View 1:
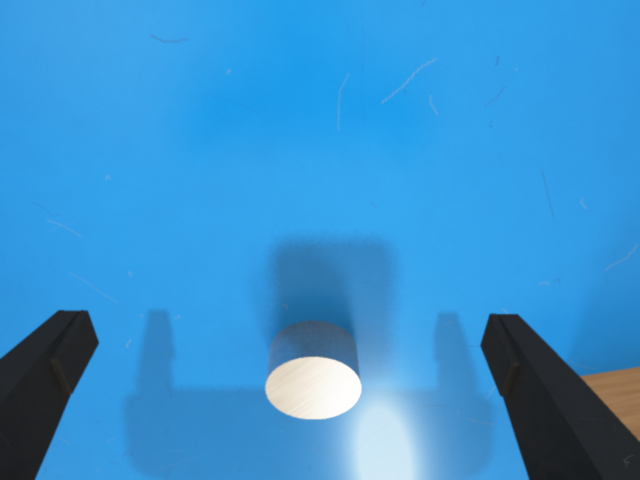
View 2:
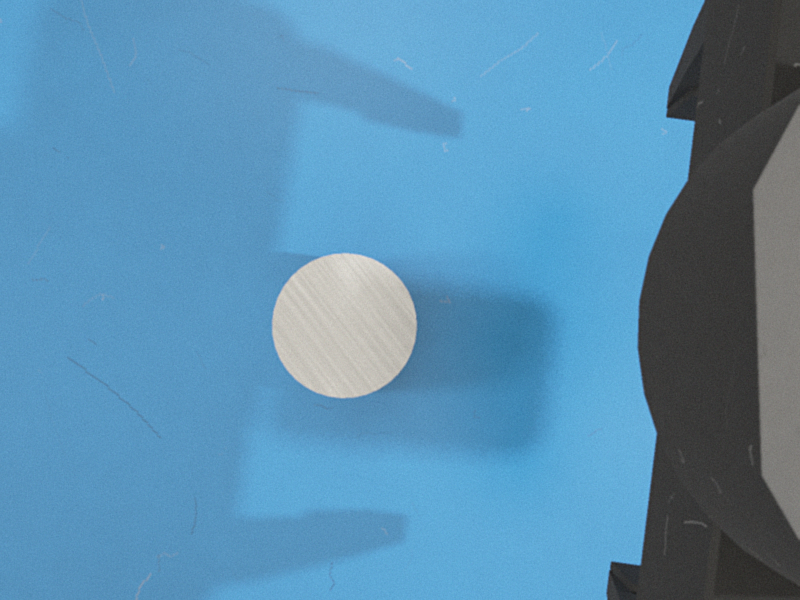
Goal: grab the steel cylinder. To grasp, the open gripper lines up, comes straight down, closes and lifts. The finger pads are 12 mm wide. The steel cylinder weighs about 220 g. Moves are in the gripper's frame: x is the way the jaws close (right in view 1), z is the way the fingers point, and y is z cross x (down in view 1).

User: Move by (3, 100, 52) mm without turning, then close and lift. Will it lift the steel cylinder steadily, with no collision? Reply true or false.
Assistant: false
